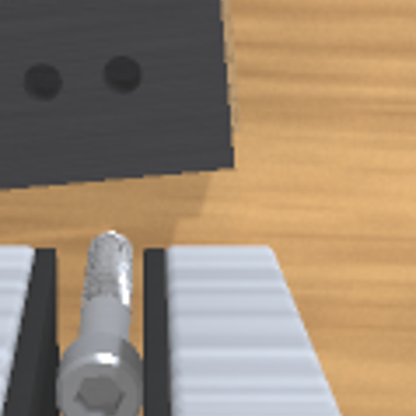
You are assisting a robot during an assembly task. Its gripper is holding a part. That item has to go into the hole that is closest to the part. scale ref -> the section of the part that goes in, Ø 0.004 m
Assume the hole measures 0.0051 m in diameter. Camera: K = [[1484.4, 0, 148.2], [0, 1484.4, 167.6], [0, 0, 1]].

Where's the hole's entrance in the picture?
(122, 75)

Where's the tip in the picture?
(110, 252)

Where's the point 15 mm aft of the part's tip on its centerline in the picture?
(105, 321)

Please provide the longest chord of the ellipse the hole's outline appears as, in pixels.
39

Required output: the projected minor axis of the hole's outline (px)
38

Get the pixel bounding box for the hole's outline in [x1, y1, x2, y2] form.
[102, 56, 141, 94]

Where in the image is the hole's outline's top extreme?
(122, 56)

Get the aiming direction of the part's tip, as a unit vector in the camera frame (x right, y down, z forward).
[0.00, -0.30, 0.95]

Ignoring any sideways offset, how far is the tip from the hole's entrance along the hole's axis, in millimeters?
Can't tell exactly when looking along the axis: probably 59 to 79 mm. A side view would help.

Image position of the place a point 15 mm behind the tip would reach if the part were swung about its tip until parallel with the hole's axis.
(105, 321)

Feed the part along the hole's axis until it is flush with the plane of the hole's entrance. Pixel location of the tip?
(122, 71)

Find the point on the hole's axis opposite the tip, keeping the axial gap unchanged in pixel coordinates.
(109, 258)
